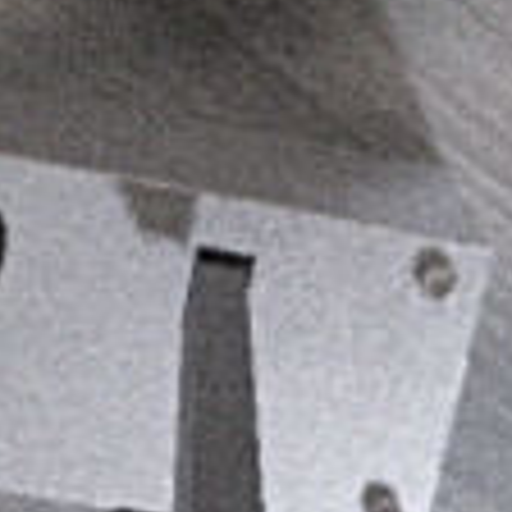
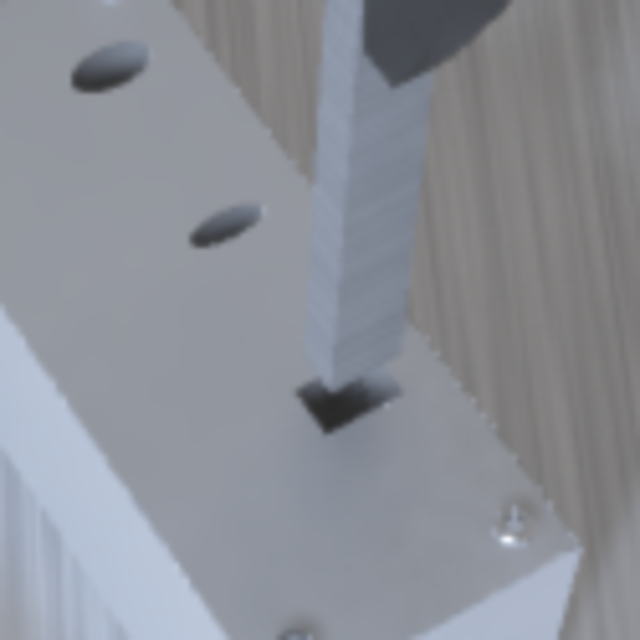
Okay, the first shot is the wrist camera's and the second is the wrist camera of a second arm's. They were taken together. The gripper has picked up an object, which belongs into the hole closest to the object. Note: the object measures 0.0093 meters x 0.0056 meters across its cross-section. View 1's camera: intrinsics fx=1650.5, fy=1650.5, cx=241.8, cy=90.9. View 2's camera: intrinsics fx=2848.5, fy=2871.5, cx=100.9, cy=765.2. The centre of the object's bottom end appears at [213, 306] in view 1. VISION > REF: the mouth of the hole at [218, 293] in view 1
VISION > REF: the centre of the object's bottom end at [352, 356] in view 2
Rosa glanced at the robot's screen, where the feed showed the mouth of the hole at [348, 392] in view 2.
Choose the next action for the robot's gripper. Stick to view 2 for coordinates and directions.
Shift the object 0.08 cm to the near side. Then push it straight in.
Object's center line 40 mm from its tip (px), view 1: [214, 454]
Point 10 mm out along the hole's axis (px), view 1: [219, 322]
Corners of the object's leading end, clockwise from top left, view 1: [197, 262], [247, 272], [230, 350], [180, 341]
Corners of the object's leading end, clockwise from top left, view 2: [303, 356], [373, 319], [400, 355], [330, 393]
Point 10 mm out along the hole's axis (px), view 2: [353, 344]
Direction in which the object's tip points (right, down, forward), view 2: [0.03, 0.41, 0.91]
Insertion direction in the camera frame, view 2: [0.03, 0.40, 0.92]
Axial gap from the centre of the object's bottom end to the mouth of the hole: 0.64 cm
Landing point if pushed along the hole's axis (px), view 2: [349, 385]
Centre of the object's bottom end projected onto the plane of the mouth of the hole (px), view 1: [213, 288]
